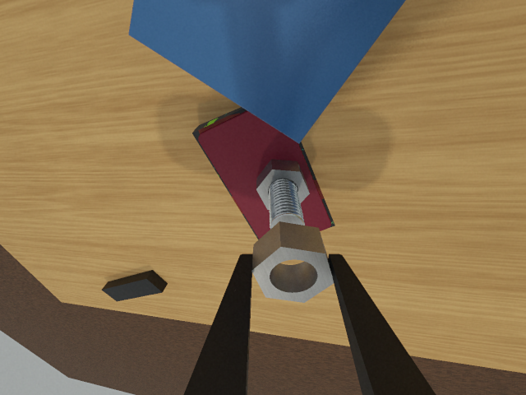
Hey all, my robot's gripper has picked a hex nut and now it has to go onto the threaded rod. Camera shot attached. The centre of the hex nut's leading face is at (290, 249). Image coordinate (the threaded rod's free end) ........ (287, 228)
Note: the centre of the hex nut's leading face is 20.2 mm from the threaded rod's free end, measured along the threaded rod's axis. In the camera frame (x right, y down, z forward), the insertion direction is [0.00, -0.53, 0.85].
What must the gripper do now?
Move the hex nut 2.8 mm away from the viewer. Then push it straight on.
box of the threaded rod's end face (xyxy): [271, 215, 303, 240]
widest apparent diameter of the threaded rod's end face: 32 px
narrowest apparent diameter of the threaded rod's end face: 25 px
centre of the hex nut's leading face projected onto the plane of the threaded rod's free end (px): (287, 224)
